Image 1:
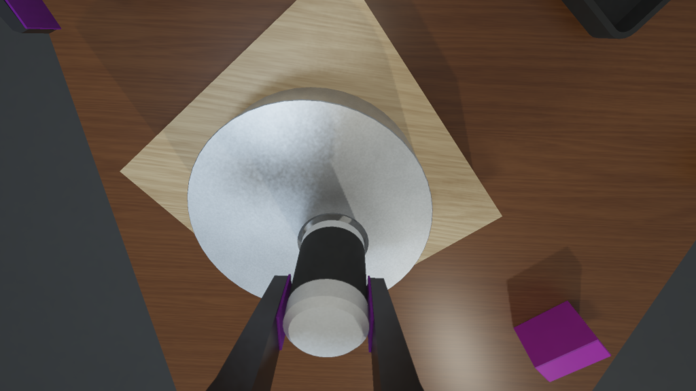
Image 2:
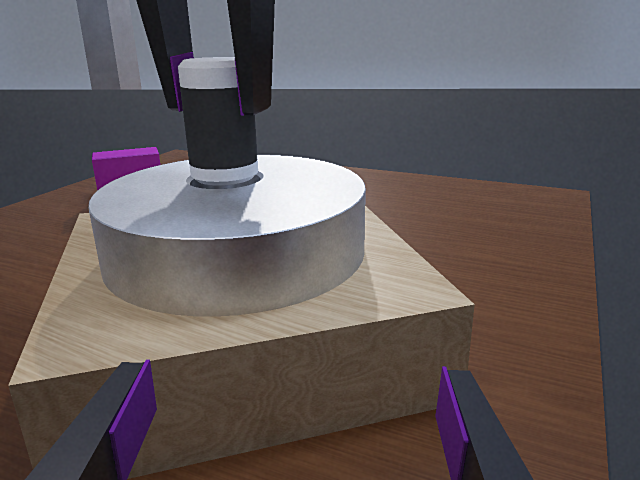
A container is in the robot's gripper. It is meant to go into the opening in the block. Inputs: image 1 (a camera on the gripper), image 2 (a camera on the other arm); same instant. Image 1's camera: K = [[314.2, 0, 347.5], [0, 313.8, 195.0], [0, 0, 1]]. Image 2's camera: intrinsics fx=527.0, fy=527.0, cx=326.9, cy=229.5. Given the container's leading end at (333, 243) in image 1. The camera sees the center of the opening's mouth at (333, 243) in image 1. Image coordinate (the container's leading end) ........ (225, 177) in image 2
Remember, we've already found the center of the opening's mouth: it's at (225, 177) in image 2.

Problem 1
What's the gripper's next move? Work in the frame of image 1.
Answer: It's lined up and straight, so push it straight in.
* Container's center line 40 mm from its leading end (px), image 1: (326, 324)
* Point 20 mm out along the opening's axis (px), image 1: (330, 277)
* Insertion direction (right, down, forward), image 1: [0.01, -0.47, 0.88]
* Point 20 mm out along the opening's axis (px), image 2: (220, 125)
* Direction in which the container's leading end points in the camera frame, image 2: [0.02, 0.93, 0.37]
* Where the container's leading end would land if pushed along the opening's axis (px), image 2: (225, 177)
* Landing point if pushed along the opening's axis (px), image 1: (333, 243)
